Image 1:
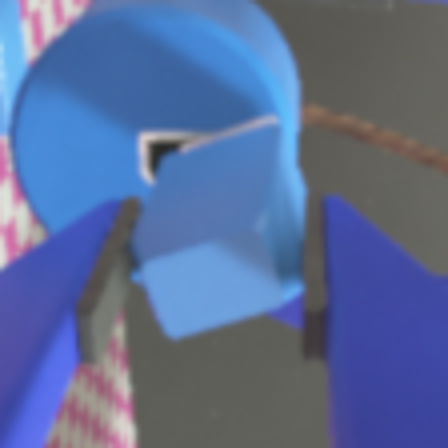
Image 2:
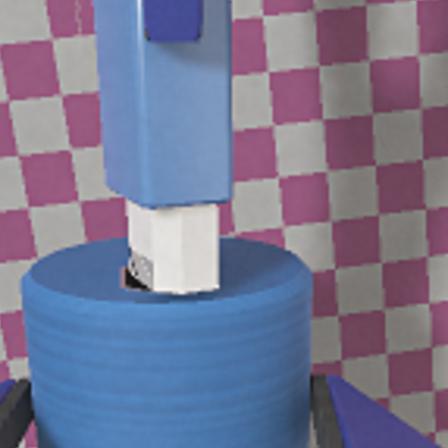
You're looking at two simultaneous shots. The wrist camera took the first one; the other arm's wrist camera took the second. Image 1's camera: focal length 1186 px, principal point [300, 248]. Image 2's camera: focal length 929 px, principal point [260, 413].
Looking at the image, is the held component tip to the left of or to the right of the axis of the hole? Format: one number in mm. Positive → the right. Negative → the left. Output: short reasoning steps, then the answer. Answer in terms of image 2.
Leading end at [170, 280], hole at [155, 276]
Gap along the axis ≈ 1.1 mm
Pushed straight in, it lands at [171, 288]
Its miss has a component of 15.4 px to the right
Scale that way ≈ 7.1 px/mm
Offset = 15.4 / 7.1 = 2.2 mm
Answer: 2.2
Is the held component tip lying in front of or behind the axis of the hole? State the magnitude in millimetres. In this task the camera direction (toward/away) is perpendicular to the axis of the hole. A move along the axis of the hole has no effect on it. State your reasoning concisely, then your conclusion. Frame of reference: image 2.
Image 2: leading end at [170, 280], hole at [155, 276]
Image 1: leading end at [238, 154], hole at [196, 165]
Let g be the gap along the axis, d the offset away from image 2's camera, and s the offset to the right in image 2
s ≈ 2.2 mm
In image 2 it looks -0.6 mm out along the axis: 0.97 g + 0.26 d = -0.6
In image 1 it looks 5.6 mm across the axis (right is positive): -0.96 d - 0.3 s = 5.6
Solving: g = 1.1 mm, d = -6.5 mm
Answer: In front, 6.5 mm
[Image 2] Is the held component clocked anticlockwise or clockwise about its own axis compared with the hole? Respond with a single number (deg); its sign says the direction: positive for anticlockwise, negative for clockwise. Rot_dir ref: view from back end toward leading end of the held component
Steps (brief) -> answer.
Across its leading end, its midline runs from [142, 283] to [198, 276]
Matched to the hole, that would run from [140, 281] to [200, 279]
So it's rolled about 17° anticlockwise
Answer: 17
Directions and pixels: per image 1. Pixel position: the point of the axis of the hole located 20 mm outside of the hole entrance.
[182, 209]
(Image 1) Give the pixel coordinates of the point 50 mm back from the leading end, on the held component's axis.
[213, 284]
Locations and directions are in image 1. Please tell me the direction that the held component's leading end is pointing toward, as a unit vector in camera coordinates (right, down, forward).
[0.01, -0.36, 0.93]
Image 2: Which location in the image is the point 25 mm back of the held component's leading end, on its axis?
[162, 88]
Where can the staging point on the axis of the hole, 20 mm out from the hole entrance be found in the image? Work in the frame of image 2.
[148, 132]
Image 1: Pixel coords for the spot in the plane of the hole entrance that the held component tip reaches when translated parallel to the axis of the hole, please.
[238, 152]
